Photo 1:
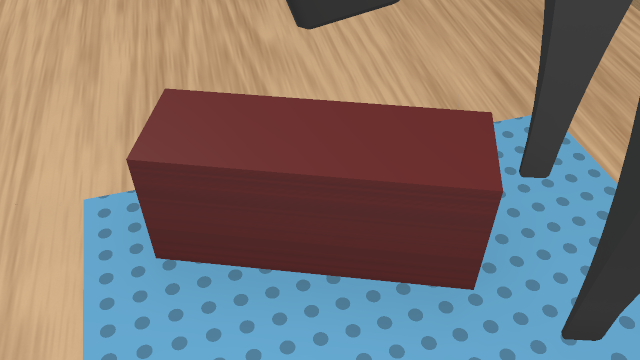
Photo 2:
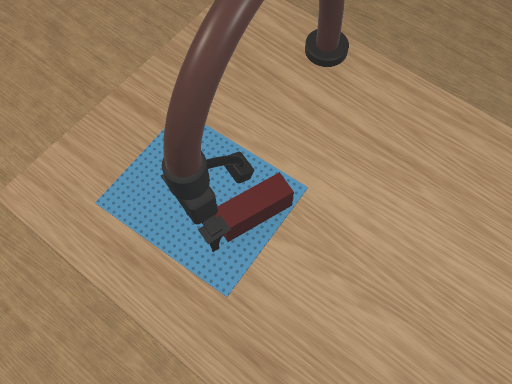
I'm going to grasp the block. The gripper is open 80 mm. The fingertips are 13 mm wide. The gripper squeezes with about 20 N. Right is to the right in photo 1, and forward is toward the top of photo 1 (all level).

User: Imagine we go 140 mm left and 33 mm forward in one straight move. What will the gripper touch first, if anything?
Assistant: Nothing
